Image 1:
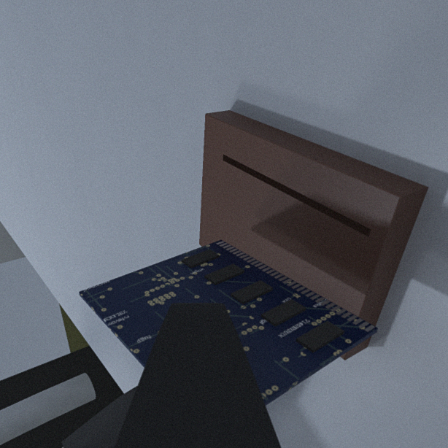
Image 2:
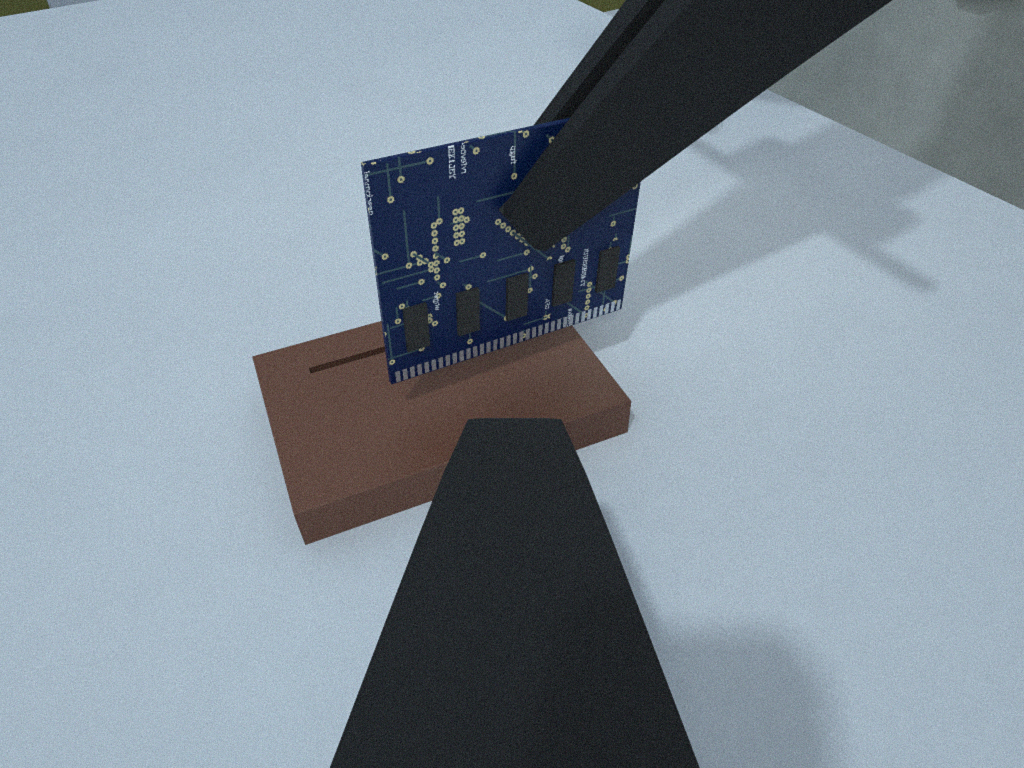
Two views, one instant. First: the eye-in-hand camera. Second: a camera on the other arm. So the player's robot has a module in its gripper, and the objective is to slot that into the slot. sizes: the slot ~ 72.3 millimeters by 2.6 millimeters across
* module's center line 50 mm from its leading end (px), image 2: (516, 176)
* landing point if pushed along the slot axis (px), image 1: (306, 269)
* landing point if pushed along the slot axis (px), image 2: (513, 369)

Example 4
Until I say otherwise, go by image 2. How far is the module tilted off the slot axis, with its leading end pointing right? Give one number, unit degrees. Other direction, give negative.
-3

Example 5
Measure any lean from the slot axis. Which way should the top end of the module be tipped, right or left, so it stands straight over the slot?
It should be tipped left.
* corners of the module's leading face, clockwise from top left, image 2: (394, 379), (614, 307), (617, 310), (396, 383)
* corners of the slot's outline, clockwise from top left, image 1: (223, 154), (369, 228), (367, 236), (223, 160)
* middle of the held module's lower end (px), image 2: (512, 343)
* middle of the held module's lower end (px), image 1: (286, 278)

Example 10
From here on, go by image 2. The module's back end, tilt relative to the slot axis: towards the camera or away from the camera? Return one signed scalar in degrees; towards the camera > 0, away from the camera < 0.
0

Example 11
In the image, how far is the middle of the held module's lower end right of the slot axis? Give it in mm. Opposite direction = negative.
23.6
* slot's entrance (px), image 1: (284, 189)
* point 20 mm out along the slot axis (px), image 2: (421, 282)

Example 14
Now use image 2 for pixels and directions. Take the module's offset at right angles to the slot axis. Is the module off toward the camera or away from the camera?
toward the camera

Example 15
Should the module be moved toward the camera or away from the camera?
away from the camera
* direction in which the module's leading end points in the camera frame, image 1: [0.81, -0.33, 0.49]
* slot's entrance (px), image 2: (429, 336)
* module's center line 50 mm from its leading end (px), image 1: (164, 335)
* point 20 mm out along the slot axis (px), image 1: (239, 201)
